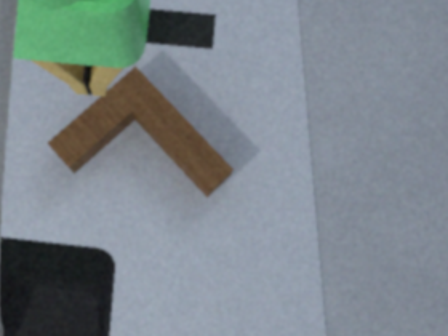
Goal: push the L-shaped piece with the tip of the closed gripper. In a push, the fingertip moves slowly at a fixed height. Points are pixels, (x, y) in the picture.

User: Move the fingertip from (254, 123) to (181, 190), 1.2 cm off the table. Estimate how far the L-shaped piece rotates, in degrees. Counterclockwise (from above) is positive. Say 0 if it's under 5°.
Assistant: -34
